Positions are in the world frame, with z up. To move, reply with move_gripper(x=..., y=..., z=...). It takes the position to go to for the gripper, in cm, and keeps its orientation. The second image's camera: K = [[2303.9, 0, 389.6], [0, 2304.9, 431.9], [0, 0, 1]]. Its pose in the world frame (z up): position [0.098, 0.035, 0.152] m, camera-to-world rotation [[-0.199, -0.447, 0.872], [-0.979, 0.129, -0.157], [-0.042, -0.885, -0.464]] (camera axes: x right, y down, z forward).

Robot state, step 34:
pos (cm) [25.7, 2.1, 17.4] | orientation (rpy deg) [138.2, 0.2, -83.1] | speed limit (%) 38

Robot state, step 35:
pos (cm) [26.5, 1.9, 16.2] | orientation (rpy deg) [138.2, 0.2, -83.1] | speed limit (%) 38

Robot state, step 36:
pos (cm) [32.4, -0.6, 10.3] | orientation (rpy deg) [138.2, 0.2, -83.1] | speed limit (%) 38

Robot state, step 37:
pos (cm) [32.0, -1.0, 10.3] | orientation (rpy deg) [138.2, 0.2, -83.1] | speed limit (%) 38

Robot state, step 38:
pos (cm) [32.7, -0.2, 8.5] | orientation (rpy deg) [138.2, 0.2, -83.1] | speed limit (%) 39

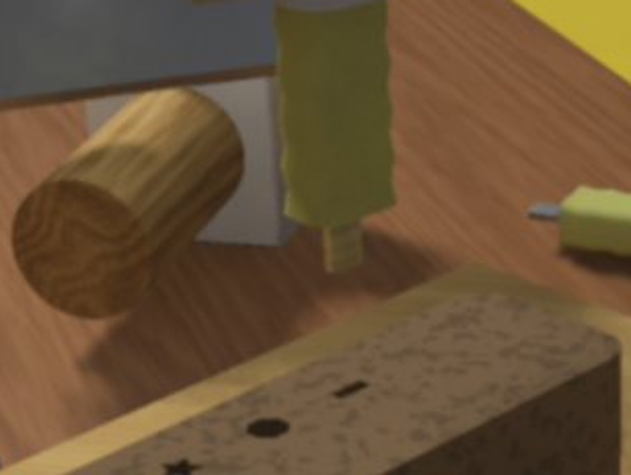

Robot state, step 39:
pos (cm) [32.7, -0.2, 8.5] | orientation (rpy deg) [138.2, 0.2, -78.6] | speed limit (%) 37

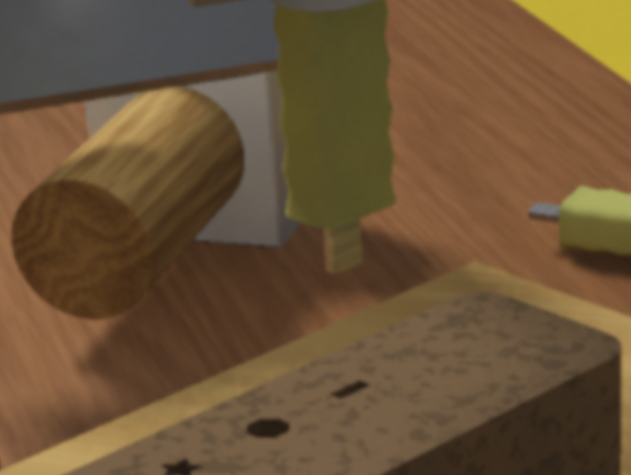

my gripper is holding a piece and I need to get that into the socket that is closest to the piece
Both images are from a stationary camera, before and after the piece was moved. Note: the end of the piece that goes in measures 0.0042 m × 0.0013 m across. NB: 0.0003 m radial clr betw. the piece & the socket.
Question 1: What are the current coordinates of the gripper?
[32.7, -0.2, 8.5]

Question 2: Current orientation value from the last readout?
[138.2, 0.2, -78.6]

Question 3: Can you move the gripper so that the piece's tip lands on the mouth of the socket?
move_gripper(x=32.7, y=-0.2, z=7.0)

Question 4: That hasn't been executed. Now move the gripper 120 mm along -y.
move_gripper(x=32.7, y=-12.2, z=8.5)

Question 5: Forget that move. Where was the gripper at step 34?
[25.7, 2.1, 17.4]
